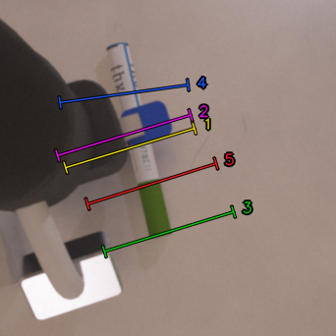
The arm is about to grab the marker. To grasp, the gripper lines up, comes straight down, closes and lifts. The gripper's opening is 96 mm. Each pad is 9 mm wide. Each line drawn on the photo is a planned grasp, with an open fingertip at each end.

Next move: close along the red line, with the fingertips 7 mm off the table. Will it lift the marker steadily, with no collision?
Yes.
